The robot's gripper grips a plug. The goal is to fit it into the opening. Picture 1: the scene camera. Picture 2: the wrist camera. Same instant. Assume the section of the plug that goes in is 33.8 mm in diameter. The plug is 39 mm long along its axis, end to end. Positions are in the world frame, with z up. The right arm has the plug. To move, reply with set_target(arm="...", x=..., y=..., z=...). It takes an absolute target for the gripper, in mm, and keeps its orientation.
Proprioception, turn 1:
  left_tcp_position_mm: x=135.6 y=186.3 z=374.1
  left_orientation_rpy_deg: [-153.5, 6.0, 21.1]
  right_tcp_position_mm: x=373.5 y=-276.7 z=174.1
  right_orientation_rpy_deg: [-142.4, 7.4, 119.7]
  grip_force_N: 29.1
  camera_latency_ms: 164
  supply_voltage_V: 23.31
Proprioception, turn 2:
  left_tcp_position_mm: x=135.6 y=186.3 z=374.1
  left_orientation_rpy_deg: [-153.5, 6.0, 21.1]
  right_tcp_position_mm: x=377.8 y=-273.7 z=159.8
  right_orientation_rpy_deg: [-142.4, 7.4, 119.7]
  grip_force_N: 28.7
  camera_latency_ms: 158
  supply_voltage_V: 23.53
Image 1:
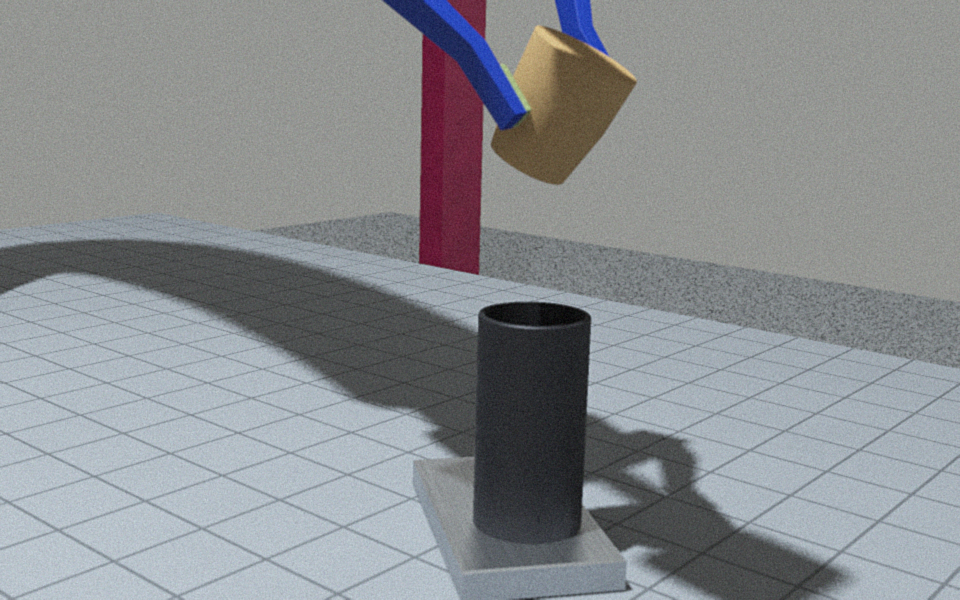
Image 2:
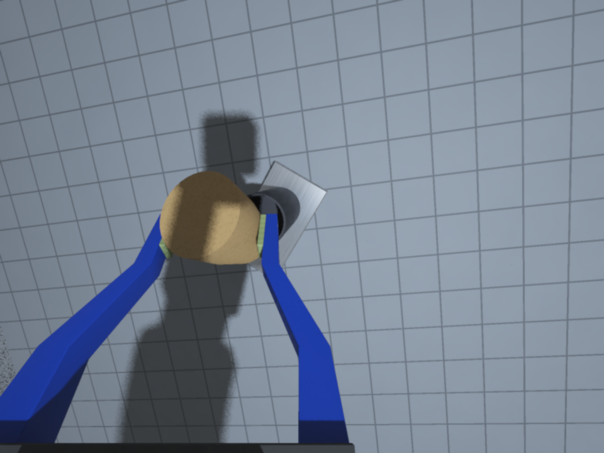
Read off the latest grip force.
28.7 N
